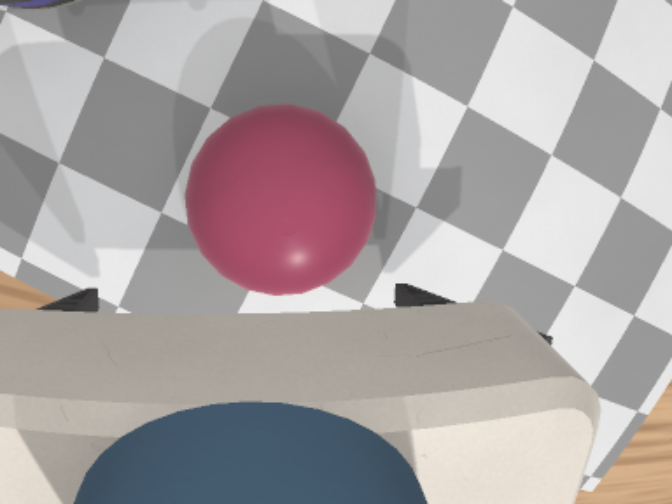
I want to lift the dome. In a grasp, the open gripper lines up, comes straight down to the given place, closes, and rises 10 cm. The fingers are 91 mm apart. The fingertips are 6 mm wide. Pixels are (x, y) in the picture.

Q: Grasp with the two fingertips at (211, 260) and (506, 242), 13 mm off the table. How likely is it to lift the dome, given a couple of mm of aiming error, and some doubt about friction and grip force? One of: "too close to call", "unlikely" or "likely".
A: unlikely
